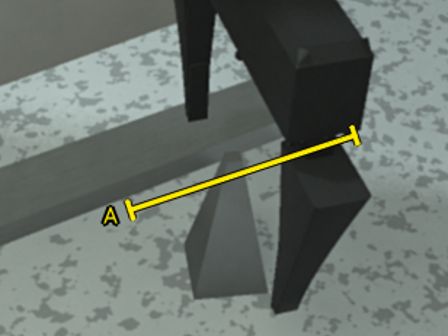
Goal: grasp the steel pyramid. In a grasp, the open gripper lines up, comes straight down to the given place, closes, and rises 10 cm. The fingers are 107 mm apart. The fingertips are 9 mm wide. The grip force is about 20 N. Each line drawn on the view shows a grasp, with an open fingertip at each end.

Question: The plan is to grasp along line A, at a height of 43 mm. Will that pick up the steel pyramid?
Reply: No
